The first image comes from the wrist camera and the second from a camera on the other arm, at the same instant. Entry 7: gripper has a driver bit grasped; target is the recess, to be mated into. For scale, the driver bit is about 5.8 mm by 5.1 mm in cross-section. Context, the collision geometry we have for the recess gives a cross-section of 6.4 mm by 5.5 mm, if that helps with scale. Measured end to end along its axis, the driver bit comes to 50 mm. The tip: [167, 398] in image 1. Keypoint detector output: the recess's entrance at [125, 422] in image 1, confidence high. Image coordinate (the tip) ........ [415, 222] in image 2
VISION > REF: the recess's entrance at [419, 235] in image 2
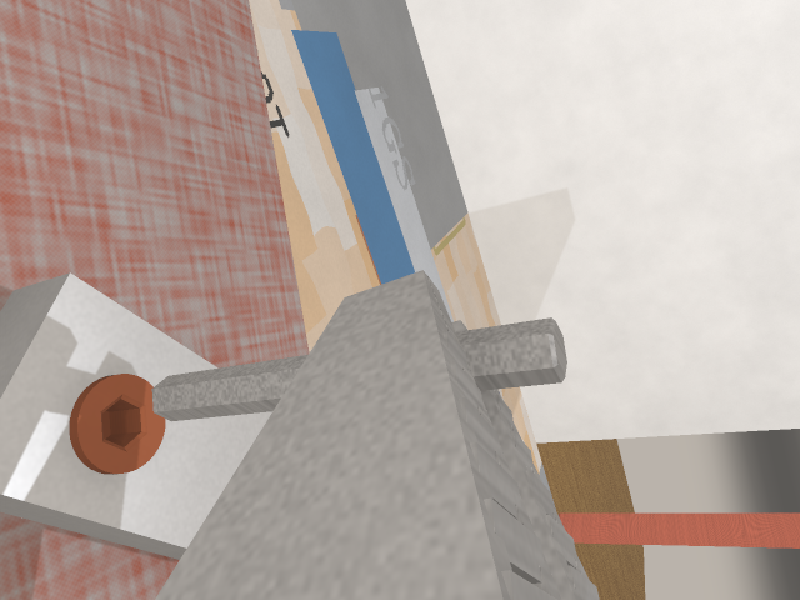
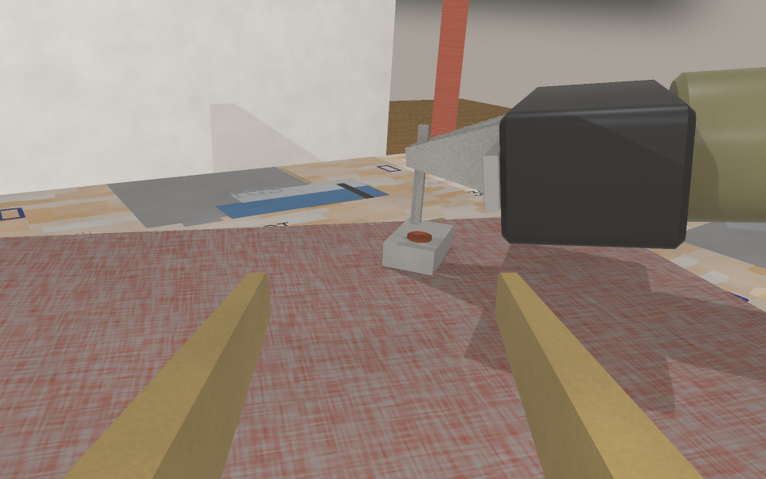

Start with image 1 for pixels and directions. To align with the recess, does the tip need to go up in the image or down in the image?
Down

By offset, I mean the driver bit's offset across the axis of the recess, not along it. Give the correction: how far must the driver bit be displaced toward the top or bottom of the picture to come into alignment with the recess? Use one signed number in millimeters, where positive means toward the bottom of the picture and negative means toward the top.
+2 mm

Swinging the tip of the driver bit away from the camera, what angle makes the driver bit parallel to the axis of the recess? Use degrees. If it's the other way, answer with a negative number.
0

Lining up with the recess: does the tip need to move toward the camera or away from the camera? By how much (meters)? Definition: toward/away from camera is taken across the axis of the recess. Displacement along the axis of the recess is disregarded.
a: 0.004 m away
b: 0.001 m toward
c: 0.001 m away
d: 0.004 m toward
b

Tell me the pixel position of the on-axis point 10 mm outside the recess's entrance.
[178, 416]

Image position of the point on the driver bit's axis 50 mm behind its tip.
[557, 349]

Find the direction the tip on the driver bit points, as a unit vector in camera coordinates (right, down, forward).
[-0.88, 0.17, 0.44]

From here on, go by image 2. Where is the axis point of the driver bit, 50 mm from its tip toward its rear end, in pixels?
[424, 125]

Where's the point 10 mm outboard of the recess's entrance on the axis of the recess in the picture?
[421, 217]

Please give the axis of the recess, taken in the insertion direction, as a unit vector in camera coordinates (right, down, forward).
[-0.06, 0.93, 0.36]

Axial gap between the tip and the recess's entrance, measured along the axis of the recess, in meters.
0.007 m

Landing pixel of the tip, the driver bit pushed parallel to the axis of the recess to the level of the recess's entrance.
[414, 234]

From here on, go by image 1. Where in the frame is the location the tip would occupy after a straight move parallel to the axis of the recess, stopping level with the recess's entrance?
[133, 403]
